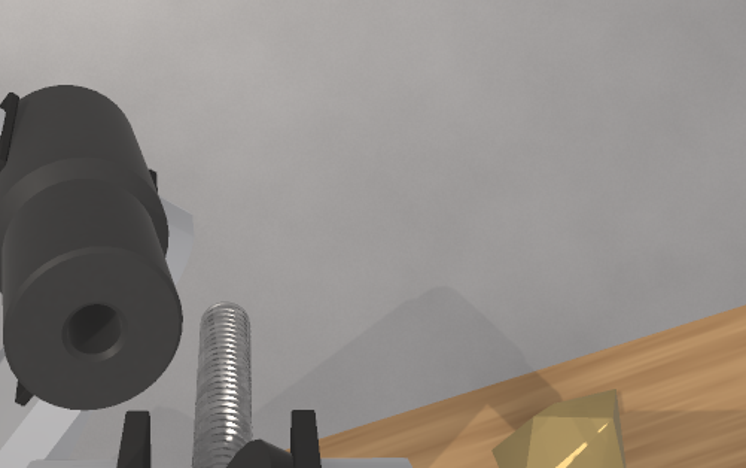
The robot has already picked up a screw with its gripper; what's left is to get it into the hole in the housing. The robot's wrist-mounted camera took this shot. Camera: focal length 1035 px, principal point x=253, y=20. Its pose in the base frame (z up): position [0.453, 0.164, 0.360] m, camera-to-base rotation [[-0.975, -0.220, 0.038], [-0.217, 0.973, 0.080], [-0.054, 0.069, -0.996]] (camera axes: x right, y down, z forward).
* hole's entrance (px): x=95, y=332
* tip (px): x=225, y=322
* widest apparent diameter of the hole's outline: 56 px
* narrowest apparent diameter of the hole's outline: 49 px
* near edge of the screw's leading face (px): x=219, y=301
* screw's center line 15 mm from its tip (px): x=222, y=446
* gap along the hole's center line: 5.6 mm
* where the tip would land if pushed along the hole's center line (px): x=211, y=290
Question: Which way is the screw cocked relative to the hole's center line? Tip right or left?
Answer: right
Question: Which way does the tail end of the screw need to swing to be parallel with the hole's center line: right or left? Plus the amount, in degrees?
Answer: right, 13 degrees
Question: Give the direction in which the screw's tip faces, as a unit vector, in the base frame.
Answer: [0.11, -0.17, -0.98]
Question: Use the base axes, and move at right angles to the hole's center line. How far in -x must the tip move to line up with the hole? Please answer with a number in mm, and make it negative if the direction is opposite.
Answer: -8.6
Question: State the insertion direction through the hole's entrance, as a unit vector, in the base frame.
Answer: [0.31, -0.08, -0.95]
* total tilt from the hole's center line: 13 degrees
